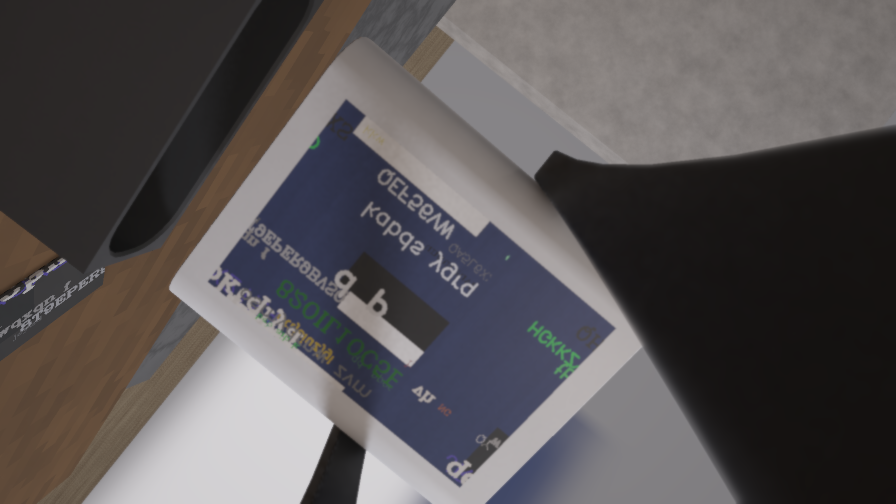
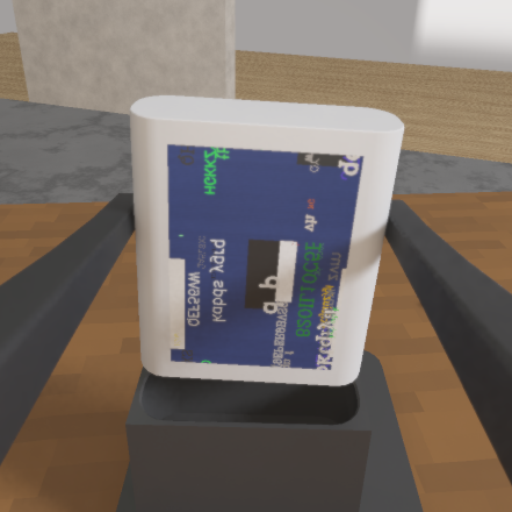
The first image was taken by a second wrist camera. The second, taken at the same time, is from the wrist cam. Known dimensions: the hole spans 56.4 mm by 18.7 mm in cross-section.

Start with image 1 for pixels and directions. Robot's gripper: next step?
It's lined up and straight, so guide it straight in.
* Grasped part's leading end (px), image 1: (269, 169)
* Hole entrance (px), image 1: (213, 124)
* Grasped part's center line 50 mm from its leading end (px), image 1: (493, 356)
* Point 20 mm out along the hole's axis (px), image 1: (307, 197)
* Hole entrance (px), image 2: (249, 389)
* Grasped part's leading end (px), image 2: (250, 354)
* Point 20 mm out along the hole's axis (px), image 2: (250, 330)
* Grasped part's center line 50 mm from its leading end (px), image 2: (263, 175)
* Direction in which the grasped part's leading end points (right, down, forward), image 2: [-0.06, 0.92, 0.39]
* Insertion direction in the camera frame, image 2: [-0.02, 0.92, 0.40]
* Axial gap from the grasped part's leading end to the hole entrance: 12.1 mm
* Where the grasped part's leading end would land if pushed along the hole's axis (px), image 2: (250, 389)
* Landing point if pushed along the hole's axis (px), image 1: (212, 125)

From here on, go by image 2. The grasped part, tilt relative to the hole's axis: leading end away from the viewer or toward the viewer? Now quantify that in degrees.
Toward, 1°
